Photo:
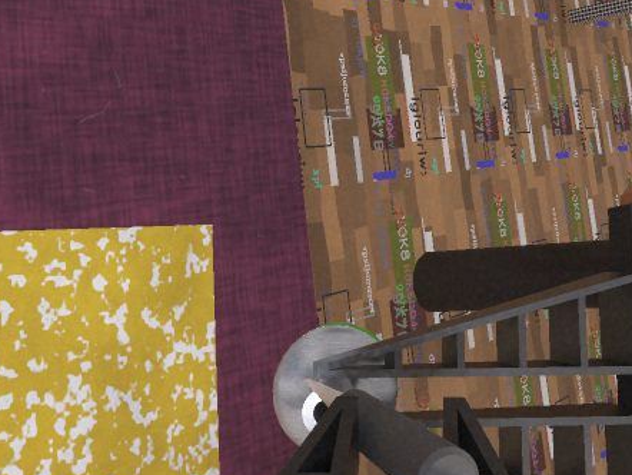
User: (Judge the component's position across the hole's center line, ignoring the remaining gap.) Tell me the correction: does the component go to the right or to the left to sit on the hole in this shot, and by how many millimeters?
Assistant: To the right, 4.0 millimeters
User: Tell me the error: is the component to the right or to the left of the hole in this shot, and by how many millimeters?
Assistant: To the left, 4.0 millimeters
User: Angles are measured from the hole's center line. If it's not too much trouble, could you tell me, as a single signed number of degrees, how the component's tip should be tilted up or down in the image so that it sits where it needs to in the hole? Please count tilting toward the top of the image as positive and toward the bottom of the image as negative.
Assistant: -2°
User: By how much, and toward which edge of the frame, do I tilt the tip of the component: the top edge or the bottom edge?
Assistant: 2° toward the bottom edge
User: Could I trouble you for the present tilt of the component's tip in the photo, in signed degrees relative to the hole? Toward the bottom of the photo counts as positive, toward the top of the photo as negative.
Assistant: -2°
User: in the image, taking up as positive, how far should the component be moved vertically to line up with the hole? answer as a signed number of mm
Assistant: -11.0 mm
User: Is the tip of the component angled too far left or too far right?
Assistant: Too far left
